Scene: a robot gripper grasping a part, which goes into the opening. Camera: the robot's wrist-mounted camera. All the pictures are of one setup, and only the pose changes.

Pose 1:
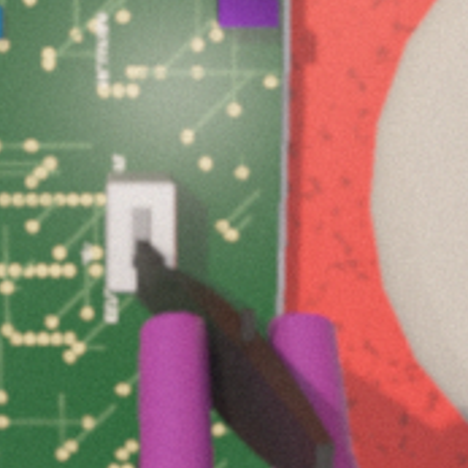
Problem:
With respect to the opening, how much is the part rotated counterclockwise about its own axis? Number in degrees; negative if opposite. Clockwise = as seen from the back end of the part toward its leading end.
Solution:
0

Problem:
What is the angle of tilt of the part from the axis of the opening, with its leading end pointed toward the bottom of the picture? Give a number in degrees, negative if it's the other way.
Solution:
0

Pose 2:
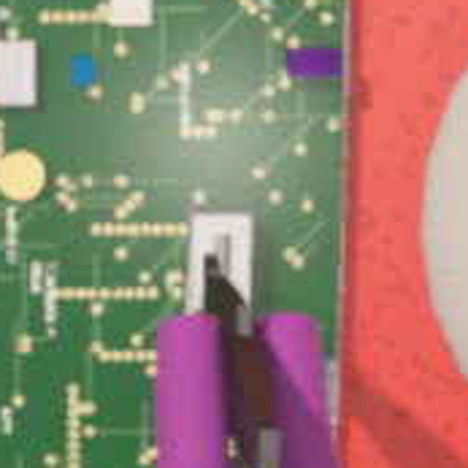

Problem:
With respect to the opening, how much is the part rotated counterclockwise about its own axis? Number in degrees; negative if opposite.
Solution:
0

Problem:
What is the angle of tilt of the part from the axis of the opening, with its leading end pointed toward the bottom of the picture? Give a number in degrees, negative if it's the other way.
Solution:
0

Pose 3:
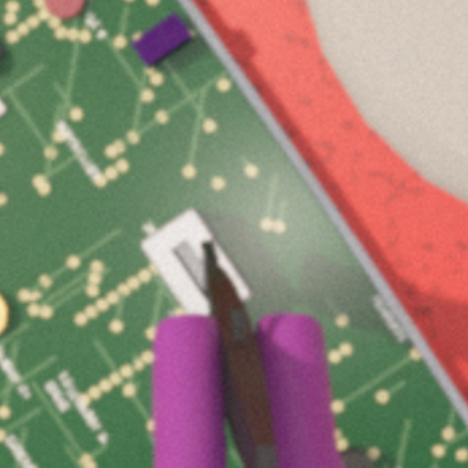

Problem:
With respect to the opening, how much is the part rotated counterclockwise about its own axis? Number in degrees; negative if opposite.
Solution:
-30

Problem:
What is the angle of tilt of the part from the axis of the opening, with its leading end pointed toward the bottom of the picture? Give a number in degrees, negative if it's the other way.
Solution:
-12

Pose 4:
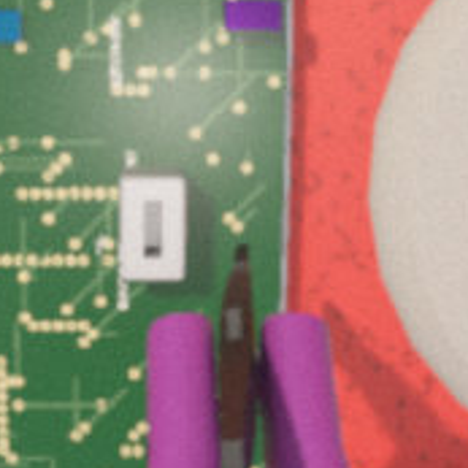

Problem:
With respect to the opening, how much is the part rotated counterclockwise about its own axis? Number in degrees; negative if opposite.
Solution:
5

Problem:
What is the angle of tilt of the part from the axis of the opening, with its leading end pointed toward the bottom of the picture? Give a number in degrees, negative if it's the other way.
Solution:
1

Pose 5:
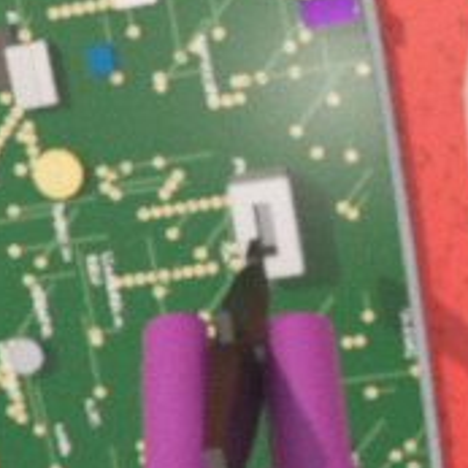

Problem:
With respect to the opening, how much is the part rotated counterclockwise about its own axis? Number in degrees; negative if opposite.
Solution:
0

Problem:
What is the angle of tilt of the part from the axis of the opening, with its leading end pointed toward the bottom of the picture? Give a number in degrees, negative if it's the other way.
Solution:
0

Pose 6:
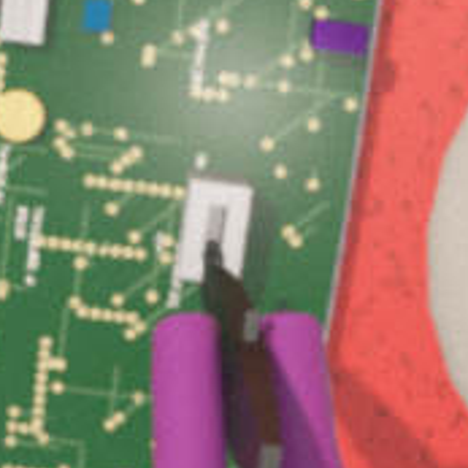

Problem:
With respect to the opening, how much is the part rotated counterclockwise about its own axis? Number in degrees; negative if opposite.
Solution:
1

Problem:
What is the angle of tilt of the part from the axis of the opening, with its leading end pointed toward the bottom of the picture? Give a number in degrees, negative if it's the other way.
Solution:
1

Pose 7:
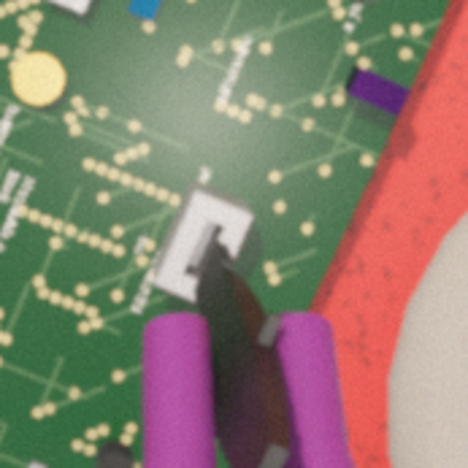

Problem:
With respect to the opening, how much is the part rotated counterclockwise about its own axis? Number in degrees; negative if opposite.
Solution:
0

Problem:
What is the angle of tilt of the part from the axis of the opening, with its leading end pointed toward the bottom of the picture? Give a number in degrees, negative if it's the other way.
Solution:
0

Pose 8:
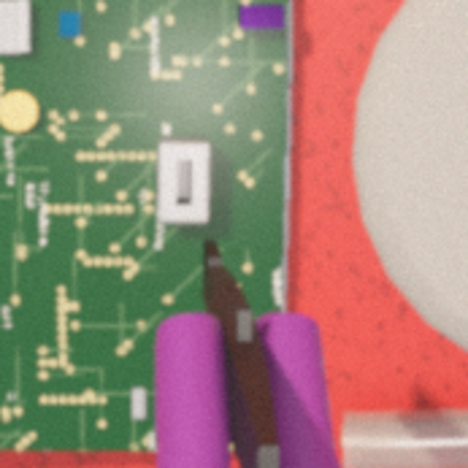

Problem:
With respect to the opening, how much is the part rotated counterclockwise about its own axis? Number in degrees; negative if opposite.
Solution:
0

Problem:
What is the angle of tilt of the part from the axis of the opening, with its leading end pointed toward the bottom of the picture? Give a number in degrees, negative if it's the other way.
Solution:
0
